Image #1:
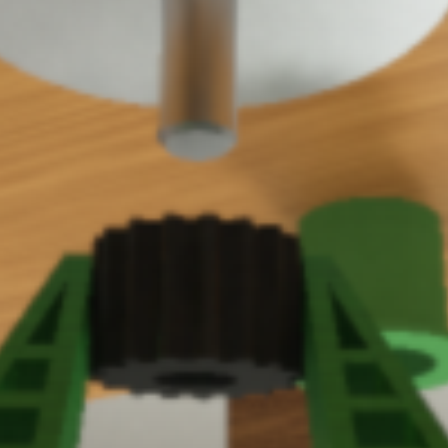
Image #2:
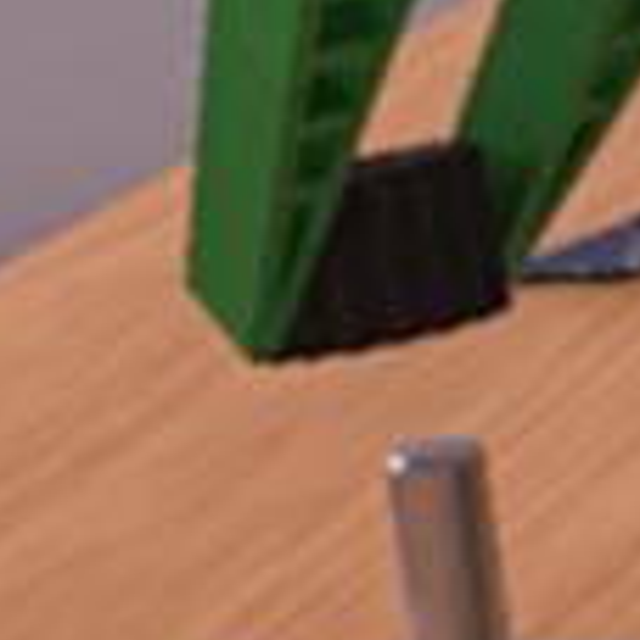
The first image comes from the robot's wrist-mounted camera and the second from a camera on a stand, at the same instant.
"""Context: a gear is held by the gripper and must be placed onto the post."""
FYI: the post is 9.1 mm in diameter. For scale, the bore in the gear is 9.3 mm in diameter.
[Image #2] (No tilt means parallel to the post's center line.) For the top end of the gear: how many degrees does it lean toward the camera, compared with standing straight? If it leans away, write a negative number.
-5°
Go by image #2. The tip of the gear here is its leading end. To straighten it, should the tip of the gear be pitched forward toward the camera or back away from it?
The tip should be pitched back away from the camera.
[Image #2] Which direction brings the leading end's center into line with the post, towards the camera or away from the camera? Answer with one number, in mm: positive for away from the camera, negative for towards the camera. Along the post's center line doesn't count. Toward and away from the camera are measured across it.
-3.8
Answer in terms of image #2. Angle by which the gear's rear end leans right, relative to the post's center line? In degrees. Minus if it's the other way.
-3
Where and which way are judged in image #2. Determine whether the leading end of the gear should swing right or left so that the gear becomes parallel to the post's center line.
left
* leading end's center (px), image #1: (197,245)
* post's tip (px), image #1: (197,145)
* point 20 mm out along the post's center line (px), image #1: (194,312)
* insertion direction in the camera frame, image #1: [0.00, -0.88, 0.47]
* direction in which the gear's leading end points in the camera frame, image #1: [0.01, -0.93, 0.37]
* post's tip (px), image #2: (433,447)
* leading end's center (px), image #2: (381,335)
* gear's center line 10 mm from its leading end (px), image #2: (358,226)
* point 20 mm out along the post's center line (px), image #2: (401,230)
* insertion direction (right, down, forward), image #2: [0.19, 0.95, 0.24]
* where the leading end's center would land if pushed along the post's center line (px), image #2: (397,443)
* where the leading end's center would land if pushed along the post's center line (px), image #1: (198,165)
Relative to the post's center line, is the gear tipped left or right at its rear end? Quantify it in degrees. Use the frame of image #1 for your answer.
0°
